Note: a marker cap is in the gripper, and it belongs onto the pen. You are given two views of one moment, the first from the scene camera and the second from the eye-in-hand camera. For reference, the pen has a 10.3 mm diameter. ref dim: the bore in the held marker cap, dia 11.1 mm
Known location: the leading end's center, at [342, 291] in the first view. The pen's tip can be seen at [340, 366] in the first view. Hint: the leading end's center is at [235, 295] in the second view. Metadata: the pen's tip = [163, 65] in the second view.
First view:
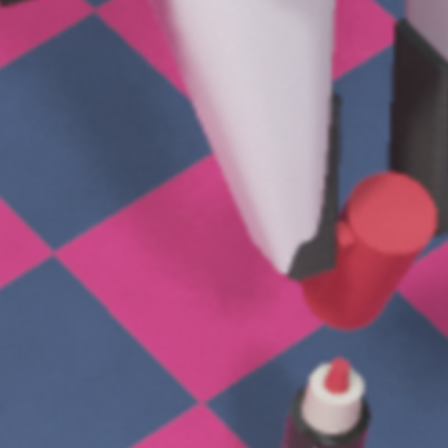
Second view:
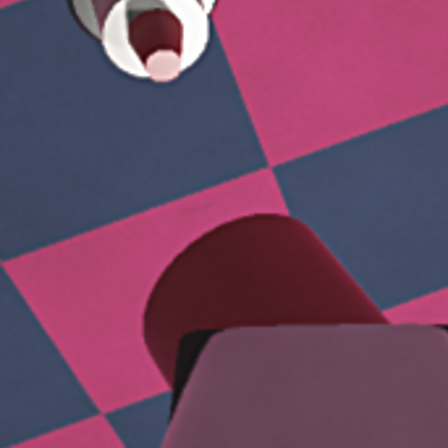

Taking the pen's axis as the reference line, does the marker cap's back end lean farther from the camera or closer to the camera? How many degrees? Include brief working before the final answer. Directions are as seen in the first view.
If it were straight, the marker cap would be seen about 41° from end-on
It's seen about 30° from end-on
Its back end leans 41 - 30 = 11° closer to the camera, so its leading end points farther from the camera
=> closer, 11°
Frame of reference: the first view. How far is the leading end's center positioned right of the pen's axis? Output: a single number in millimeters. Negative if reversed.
-2.3
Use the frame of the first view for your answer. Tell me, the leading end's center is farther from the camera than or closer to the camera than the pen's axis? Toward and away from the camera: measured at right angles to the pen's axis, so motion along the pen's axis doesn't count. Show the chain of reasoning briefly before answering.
The first view: leading end at [342, 291], pen at [340, 366]
The second view: leading end at [235, 295], pen at [163, 65]
Let g be the gap along the axis, d the offset away from the first view's camera, and s the offset to the right in the first view
s ≈ -2.3 mm
In the first view it looks 12.5 mm out along the axis: 0.63 g + 0.78 d = 12.5
In the second view it looks 17.0 mm out along the axis: 0.57 g - 0.55 d - 0.61 s = 17.0
Solving: g = 24.1 mm, d = -3.4 mm
=> closer
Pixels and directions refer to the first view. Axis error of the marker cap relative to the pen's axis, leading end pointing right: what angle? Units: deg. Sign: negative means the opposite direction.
-10
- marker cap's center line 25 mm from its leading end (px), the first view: [385, 223]
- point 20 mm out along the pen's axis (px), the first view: [355, 294]
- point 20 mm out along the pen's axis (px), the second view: [200, 219]
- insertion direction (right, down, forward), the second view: [-0.24, -0.57, 0.79]
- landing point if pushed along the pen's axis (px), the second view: [185, 100]
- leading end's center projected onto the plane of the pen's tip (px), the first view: [324, 378]
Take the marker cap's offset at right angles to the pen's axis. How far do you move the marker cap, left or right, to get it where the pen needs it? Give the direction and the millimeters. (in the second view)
1.1 mm left
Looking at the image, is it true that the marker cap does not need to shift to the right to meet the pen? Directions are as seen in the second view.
Yes
